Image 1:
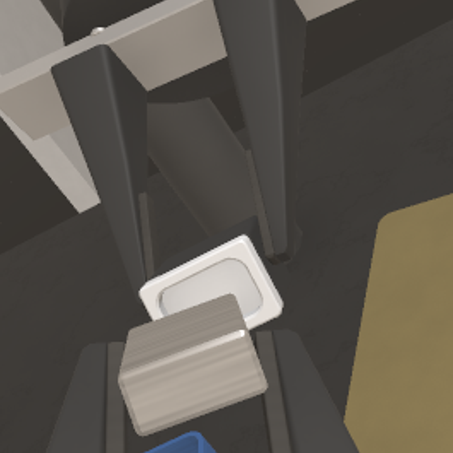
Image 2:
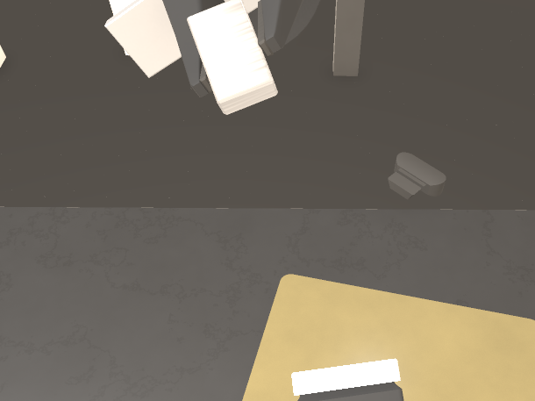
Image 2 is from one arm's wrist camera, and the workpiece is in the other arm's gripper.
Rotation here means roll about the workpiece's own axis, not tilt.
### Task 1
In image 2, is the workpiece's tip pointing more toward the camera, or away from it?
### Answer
Toward

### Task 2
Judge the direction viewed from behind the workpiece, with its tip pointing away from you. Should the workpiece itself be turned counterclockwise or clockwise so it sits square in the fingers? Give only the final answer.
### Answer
Clockwise
